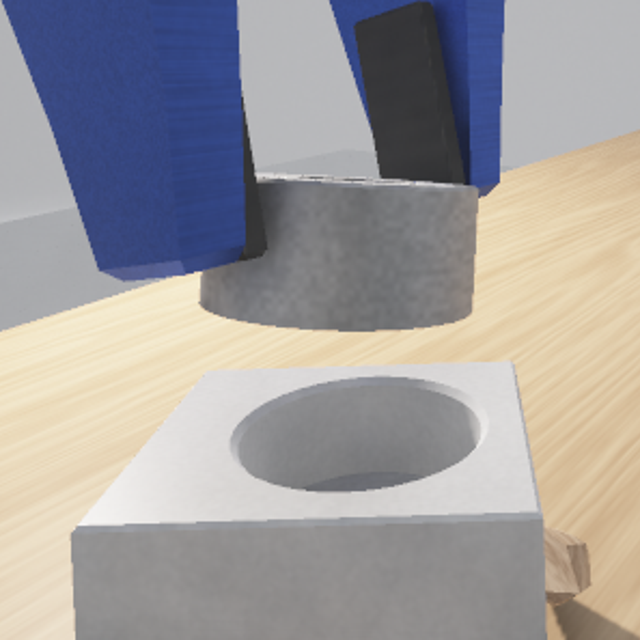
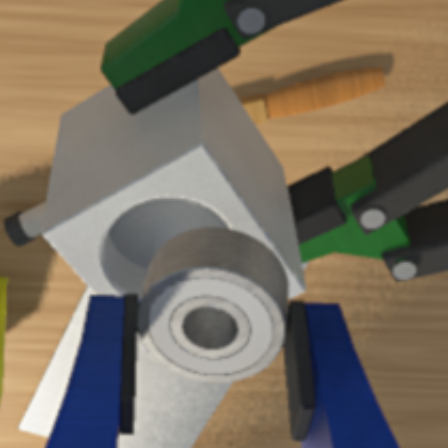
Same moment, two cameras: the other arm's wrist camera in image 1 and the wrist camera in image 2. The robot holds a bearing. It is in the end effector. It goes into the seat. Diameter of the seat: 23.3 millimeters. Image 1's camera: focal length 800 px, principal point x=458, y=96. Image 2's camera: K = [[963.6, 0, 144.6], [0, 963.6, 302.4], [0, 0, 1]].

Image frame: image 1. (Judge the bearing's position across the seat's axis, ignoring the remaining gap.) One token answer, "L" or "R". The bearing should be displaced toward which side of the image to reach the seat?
R
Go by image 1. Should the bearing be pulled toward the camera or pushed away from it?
pushed
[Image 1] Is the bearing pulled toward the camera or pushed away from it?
pulled
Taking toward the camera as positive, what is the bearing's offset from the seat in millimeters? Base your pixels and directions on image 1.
9 mm
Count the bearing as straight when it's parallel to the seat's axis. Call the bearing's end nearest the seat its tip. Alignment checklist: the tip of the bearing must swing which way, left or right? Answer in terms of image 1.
right
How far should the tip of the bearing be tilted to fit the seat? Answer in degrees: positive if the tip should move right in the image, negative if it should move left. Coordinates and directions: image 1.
+6°
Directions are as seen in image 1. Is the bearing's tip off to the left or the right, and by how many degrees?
The left, 6°
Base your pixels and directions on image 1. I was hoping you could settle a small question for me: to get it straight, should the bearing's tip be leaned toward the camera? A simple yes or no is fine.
No
